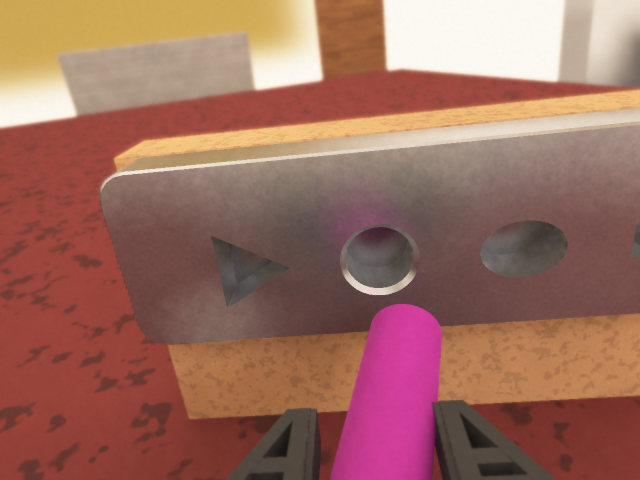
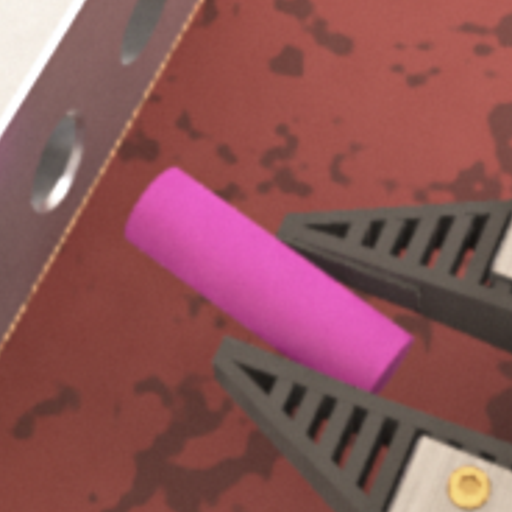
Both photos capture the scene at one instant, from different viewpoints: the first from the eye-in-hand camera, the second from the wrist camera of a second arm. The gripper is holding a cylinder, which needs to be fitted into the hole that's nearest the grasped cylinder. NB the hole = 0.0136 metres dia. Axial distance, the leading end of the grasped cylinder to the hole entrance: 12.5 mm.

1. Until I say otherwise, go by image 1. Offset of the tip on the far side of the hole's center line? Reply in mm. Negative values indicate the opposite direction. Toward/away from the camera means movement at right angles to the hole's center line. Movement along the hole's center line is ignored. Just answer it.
8.9
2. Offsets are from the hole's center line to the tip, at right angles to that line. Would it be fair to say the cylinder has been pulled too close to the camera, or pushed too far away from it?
pushed
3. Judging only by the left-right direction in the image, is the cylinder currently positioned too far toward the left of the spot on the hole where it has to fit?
No
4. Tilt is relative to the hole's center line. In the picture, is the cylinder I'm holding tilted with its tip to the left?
No
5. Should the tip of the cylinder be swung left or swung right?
It should be swung left.
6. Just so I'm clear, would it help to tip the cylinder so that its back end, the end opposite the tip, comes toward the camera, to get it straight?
Yes
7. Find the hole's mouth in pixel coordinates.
(379, 260)
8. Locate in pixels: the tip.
(405, 332)
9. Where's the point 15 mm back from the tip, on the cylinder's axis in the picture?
(395, 395)
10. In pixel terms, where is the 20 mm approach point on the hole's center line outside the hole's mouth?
(388, 316)
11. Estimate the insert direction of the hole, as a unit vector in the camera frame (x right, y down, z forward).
[0.04, -0.41, 0.91]
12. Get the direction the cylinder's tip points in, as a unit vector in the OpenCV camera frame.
[0.26, -0.48, 0.84]
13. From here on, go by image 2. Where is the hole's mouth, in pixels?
(59, 161)
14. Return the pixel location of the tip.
(152, 204)
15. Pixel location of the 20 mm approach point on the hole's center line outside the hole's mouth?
(185, 211)
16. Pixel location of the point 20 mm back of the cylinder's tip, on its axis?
(259, 282)
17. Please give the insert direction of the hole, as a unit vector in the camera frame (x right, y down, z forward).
[-0.91, -0.36, 0.19]
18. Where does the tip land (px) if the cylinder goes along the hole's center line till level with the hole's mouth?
(77, 174)
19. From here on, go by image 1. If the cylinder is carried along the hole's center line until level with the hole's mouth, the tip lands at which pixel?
(398, 296)
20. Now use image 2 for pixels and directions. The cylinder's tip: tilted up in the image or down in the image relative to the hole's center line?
Up
